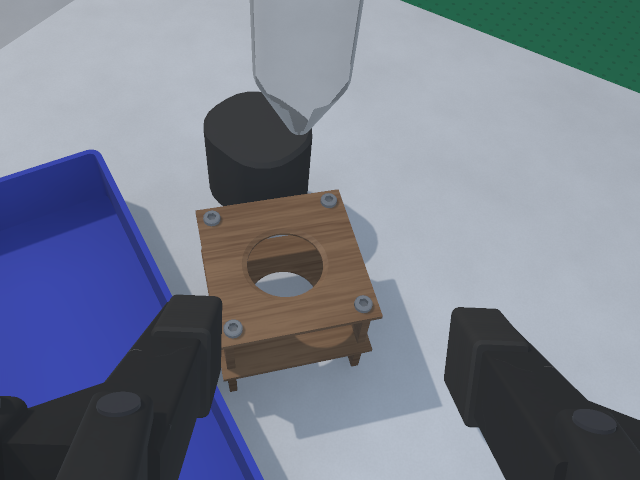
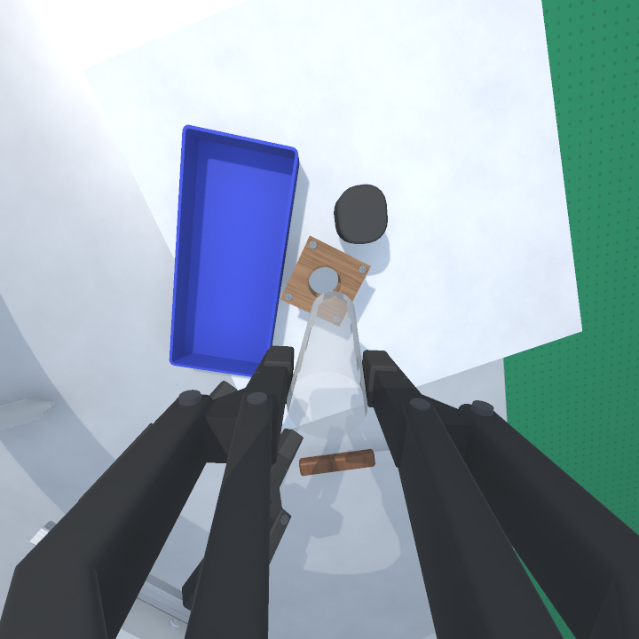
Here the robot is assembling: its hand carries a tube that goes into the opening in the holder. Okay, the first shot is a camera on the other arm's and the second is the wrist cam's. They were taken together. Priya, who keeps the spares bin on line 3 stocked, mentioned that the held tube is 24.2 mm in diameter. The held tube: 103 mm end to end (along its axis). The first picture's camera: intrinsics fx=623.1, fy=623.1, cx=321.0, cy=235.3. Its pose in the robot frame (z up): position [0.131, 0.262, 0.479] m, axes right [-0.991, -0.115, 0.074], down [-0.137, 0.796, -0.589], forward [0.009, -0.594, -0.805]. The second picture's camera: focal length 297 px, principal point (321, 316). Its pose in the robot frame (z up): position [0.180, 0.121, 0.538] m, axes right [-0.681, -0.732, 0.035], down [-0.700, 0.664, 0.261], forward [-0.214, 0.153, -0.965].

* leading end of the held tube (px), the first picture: (299, 126)
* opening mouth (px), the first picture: (285, 262)
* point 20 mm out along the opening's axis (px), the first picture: (286, 229)
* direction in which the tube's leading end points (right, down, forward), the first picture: [-0.07, 0.47, 0.88]
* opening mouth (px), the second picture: (324, 283)
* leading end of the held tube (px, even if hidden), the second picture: (333, 300)
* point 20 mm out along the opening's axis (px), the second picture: (326, 287)
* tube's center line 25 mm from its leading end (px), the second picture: (332, 314)
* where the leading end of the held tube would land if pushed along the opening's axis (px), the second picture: (327, 284)
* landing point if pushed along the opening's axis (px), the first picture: (291, 259)

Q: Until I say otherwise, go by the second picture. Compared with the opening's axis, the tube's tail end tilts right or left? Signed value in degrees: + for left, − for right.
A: 5.5

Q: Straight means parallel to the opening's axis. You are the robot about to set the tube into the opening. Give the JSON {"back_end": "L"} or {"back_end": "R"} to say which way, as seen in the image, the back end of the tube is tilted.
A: {"back_end": "L"}

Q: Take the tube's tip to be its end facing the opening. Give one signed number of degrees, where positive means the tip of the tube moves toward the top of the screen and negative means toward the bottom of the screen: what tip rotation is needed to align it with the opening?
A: -6.0

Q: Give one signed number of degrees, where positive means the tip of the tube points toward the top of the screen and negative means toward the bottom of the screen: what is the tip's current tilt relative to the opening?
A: 6.0

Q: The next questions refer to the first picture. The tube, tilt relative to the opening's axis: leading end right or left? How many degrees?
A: 0.2° right

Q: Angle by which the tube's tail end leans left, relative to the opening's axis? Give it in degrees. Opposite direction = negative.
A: 0.2

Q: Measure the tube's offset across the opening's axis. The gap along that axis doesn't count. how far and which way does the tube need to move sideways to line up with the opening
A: 2.0 mm left

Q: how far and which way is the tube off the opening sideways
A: 2.0 mm right
